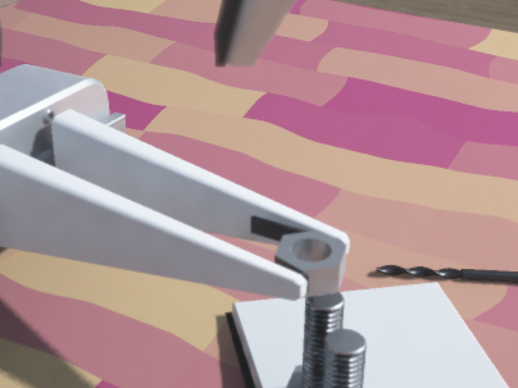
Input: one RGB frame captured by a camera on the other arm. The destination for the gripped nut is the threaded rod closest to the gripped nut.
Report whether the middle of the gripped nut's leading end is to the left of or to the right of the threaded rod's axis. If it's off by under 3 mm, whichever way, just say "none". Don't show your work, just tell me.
Left
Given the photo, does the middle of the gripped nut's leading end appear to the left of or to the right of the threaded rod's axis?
Left
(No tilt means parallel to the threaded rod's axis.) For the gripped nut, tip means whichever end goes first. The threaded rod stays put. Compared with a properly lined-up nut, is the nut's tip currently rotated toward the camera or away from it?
The tip is rotated 2° away from the camera.
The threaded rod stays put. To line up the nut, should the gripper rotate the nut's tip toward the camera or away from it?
Rotate the tip 2° toward the camera.
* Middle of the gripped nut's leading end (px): [309, 277]
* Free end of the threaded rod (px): [324, 297]
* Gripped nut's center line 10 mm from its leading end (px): [310, 250]
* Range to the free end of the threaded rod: 29.6 cm
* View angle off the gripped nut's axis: 54°
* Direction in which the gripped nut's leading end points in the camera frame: [0.09, 0.85, 0.52]
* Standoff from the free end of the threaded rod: 7 mm
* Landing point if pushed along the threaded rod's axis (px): [308, 296]
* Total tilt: 2°
